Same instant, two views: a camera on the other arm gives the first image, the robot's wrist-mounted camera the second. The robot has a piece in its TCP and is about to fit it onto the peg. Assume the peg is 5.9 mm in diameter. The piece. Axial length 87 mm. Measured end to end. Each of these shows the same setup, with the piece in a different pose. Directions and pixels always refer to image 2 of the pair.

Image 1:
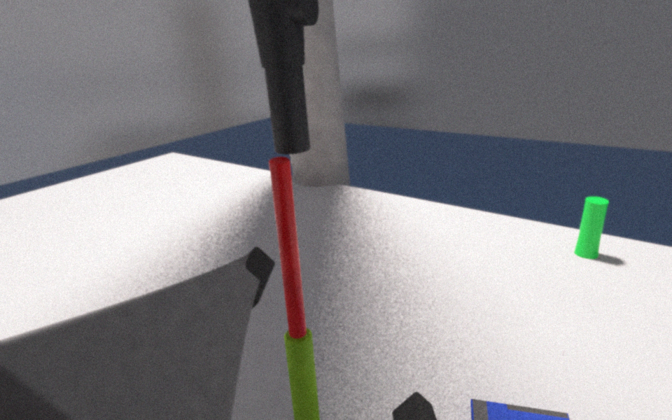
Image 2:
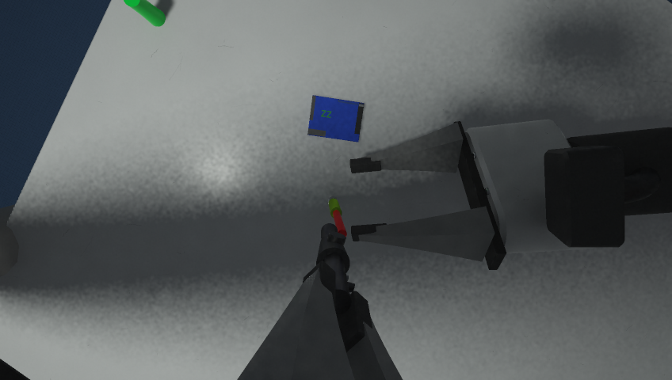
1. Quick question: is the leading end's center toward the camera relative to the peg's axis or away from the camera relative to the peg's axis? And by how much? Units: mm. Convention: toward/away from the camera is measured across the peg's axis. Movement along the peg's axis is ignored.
4 mm toward
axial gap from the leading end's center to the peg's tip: 0 mm

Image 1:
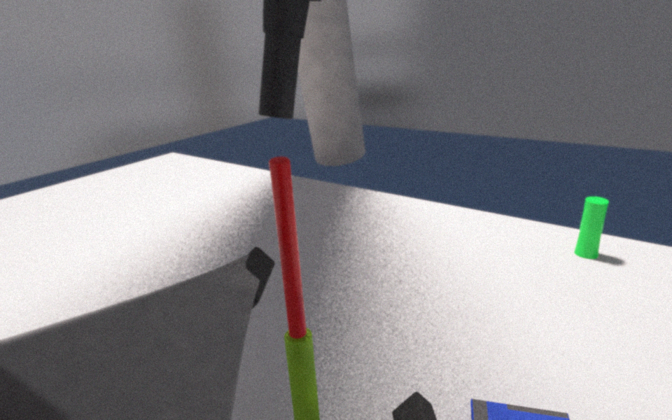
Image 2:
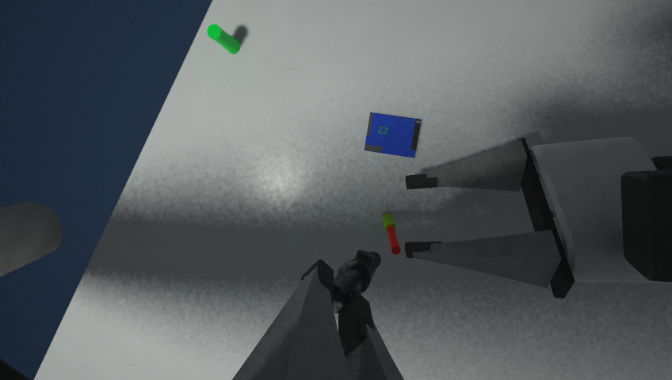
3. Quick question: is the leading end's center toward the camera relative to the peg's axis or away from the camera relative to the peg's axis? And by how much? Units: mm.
1 mm away
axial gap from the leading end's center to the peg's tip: 9 mm

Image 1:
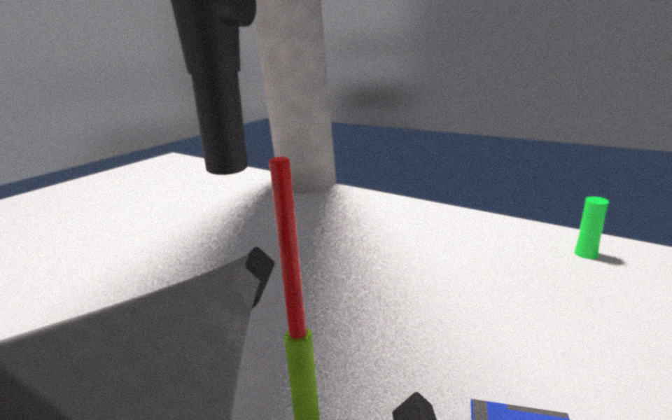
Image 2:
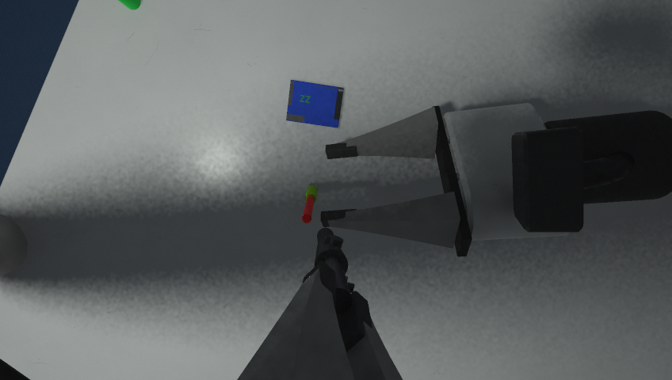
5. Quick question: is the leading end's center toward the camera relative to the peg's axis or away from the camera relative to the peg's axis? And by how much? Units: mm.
10 mm away
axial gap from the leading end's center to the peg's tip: 1 mm

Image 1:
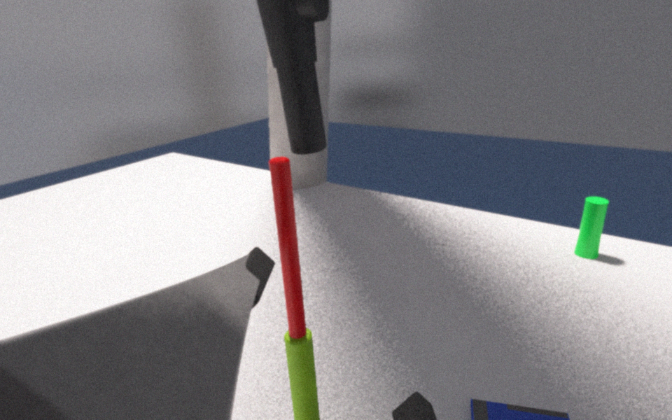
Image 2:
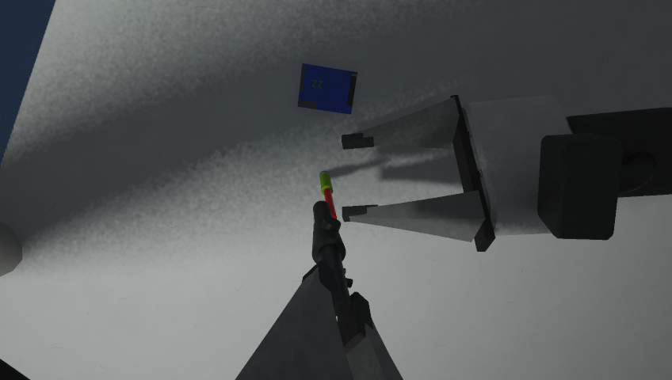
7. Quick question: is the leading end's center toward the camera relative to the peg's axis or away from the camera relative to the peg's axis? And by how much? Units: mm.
8 mm toward
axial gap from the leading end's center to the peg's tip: 1 mm

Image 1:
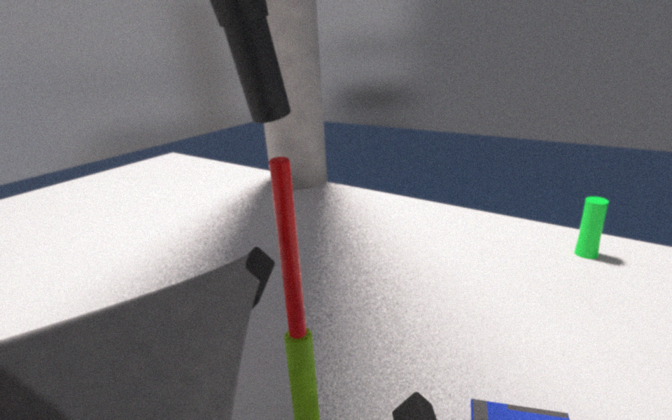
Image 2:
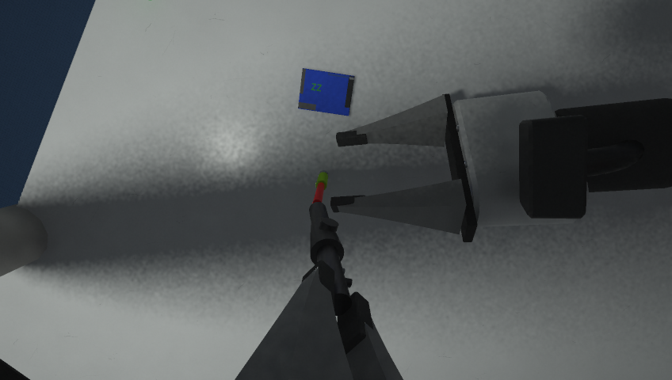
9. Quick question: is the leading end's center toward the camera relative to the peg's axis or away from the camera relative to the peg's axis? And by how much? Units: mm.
0 mm
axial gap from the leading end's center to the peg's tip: 12 mm
